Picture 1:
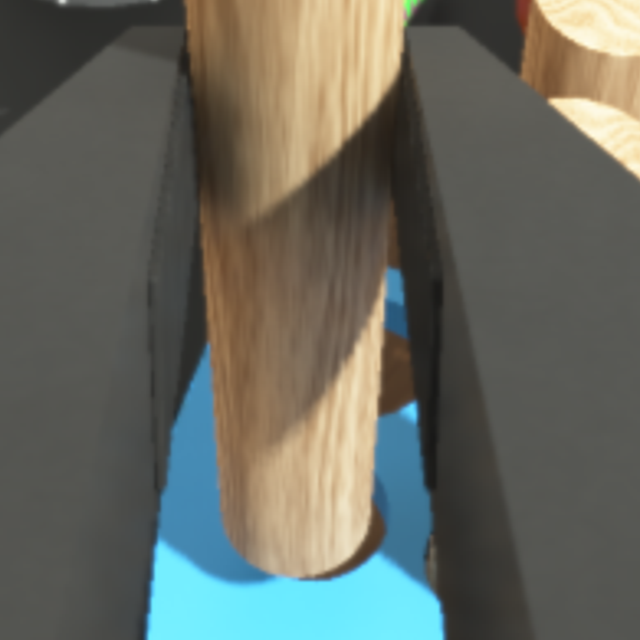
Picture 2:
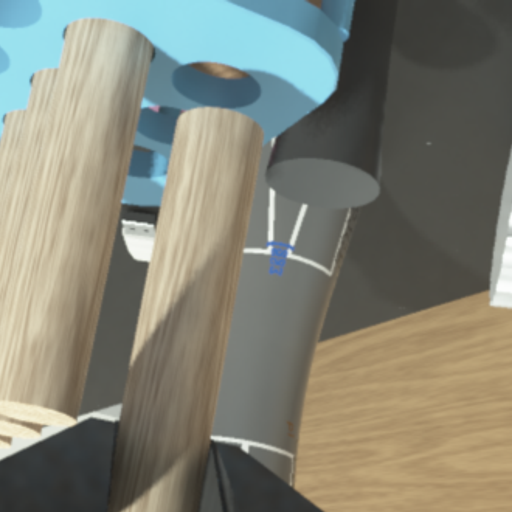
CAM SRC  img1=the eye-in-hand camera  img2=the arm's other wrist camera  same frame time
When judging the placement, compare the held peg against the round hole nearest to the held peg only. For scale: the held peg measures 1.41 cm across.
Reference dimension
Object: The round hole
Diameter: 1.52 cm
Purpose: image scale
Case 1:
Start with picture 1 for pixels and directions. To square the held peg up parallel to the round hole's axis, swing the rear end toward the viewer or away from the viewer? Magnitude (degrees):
Away, 1°

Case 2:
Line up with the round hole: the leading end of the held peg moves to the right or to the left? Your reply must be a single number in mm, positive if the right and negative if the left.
+1.7

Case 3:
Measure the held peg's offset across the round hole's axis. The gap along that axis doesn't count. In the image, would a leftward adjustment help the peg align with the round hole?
No

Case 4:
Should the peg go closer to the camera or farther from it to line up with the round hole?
Farther

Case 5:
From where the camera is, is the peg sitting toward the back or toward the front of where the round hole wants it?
front

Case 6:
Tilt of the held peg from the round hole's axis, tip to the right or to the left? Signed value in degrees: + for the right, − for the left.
0
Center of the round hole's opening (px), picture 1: [313, 511]
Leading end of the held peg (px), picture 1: [295, 507]
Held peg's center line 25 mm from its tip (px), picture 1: [295, 366]
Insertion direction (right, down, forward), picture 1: [0.00, 0.65, 0.76]
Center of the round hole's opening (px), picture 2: [216, 85]
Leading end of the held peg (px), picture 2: [220, 129]
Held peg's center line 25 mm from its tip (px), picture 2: [193, 275]
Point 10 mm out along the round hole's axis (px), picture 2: [205, 140]
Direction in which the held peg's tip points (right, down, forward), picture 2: [0.18, -0.96, 0.22]
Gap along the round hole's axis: 9.9 mm
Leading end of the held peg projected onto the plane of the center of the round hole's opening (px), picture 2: [231, 73]
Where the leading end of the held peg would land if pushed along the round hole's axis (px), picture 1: [295, 556]

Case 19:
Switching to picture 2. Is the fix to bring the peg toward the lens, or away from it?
Away from the lens, 4.9 mm.

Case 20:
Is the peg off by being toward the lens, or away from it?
Toward the lens, 4.9 mm.
